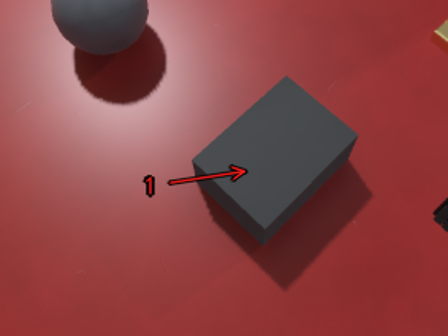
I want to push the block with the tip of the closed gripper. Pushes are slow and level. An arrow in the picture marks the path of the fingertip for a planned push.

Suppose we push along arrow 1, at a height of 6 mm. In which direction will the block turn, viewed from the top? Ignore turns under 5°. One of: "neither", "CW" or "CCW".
neither
